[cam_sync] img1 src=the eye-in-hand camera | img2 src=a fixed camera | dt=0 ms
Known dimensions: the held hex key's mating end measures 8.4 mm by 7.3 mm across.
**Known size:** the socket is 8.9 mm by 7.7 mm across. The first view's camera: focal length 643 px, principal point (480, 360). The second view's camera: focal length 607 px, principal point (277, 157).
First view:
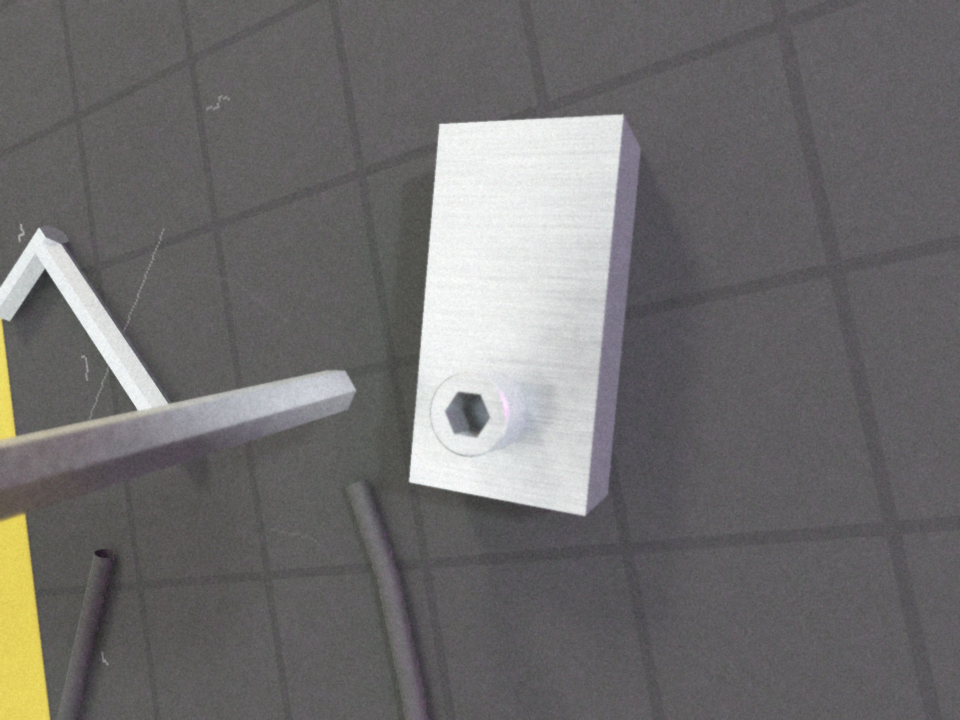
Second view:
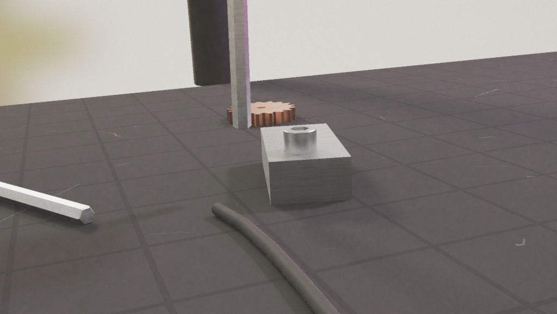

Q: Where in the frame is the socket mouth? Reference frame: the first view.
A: (467, 414)
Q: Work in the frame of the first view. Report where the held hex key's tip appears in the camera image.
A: (338, 389)
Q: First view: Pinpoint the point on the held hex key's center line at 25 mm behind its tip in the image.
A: (243, 414)
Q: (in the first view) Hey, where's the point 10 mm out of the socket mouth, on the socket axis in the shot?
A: (441, 419)
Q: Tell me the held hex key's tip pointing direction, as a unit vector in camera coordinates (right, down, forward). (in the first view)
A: [0.37, -0.11, 0.92]
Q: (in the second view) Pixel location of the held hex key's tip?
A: (242, 127)
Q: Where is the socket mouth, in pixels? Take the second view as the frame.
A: (299, 128)
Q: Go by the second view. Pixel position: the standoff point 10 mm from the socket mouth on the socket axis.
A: (298, 106)
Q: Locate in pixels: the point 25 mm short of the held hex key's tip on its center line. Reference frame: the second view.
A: (240, 72)
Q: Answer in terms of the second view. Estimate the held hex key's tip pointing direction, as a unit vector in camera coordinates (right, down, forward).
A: [0.02, 0.93, 0.36]
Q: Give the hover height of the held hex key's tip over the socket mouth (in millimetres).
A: 2
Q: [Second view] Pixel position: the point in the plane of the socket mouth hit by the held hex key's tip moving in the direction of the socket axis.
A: (242, 131)
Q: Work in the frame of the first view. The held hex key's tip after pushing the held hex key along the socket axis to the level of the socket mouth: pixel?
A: (344, 389)
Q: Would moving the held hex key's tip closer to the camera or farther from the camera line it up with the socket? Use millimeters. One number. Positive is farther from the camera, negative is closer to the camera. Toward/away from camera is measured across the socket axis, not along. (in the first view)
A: -25
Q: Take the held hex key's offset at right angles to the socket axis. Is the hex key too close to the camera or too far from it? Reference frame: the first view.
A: Too far
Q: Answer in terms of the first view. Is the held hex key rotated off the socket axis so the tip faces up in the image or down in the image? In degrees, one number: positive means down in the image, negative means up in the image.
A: -6
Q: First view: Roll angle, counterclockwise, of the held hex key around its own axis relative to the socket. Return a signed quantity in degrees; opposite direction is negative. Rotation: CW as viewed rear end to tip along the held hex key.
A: +5
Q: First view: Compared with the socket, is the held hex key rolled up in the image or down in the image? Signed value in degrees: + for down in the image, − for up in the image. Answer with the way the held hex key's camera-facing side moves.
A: -5
